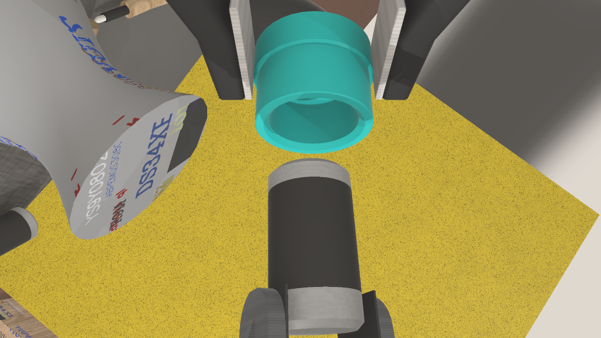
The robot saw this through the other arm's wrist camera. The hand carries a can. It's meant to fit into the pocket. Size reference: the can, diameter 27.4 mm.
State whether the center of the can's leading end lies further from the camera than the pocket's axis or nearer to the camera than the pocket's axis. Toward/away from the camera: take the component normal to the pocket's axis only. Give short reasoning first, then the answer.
Leading end at (308, 174), pocket at (313, 127)
Gap along the axis ≈ 16.4 mm
Pushed straight in, it lands at (308, 132)
Its miss has a component of 5.0 px further from the camera
Scale that way ≈ 1.46 px/mm
Offset = 5.0 / 1.46 = 3.4 mm
Final answer: further

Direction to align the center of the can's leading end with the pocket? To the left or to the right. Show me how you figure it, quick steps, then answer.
Leading end at (308, 174), pocket at (313, 127)
Gap along the axis ≈ 16.4 mm
Pushed straight in, it lands at (308, 132)
Its miss has a component of 5.6 px to the left
Scale that way ≈ 2.85 px/mm
Offset = 5.6 / 2.85 = 2.0 mm
Final answer: right

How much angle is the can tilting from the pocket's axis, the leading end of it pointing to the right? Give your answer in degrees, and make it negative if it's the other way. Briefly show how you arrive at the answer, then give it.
Leading end at (308, 174)
30 mm back along its center line: (313, 263)
If it were straight, that would be at (309, 263)
The difference has a component of 3.5 px to the right
At about 3.28 px/mm, that's 3.5 / 3.28 = 1.1 mm
Its rear end leans asin(1.1 / 30) = 2° that way, so its leading end points to the left
Final answer: -2
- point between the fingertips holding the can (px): (314, 294)
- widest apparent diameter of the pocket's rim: 90 px
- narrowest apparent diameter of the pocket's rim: 46 px
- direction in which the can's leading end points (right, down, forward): [-0.04, -0.89, 0.45]
